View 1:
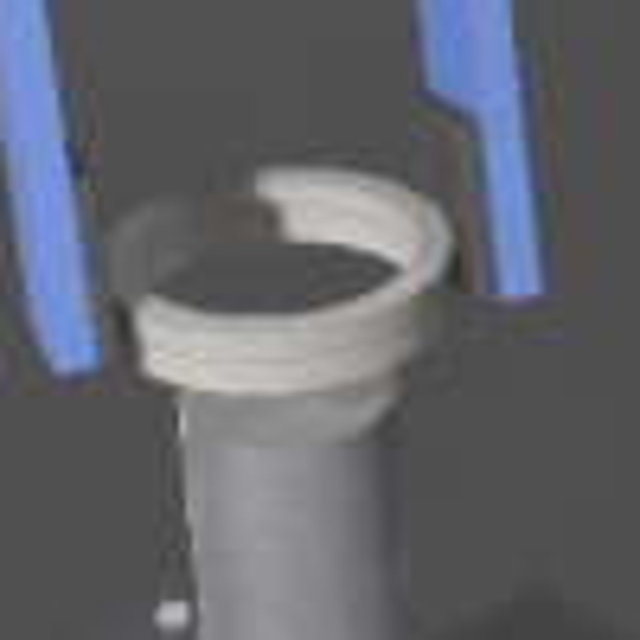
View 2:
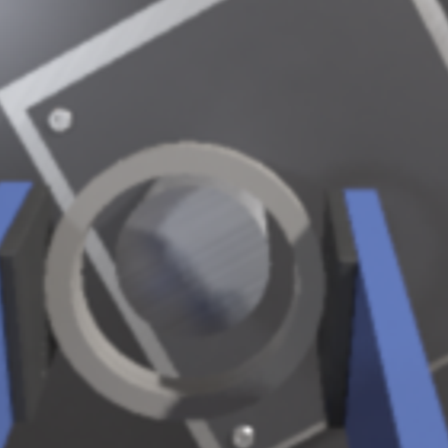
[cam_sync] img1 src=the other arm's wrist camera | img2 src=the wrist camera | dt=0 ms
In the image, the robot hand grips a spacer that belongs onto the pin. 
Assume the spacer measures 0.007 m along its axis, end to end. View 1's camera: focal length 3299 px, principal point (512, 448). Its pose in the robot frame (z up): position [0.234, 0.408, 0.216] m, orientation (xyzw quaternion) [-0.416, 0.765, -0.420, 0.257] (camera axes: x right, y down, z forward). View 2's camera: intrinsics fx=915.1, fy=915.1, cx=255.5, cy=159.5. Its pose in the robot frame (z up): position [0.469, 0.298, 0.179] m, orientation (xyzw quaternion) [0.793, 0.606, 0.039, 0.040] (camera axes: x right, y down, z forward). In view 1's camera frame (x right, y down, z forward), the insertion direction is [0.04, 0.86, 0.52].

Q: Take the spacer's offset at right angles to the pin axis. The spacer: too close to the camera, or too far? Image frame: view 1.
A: Too close
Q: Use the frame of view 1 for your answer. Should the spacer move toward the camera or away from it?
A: away
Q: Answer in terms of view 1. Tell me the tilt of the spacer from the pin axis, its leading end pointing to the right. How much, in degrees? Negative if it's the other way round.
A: 0
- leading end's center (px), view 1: (279, 307)
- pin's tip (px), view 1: (286, 392)
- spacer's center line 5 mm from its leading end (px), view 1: (275, 262)
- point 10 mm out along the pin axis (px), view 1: (278, 305)
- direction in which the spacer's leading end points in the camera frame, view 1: [0.04, 0.85, 0.52]
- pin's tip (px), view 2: (192, 262)
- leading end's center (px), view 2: (188, 274)
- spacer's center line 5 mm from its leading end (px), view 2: (186, 283)
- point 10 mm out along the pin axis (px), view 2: (187, 279)
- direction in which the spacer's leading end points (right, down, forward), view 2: [-0.01, -0.11, 0.99]
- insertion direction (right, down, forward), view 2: [-0.01, -0.11, 0.99]
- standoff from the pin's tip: 10.1 mm
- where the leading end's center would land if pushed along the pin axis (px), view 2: (192, 257)
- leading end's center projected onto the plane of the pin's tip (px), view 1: (287, 395)
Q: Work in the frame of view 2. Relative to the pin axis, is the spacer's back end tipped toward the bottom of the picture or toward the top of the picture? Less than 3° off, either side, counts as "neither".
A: neither
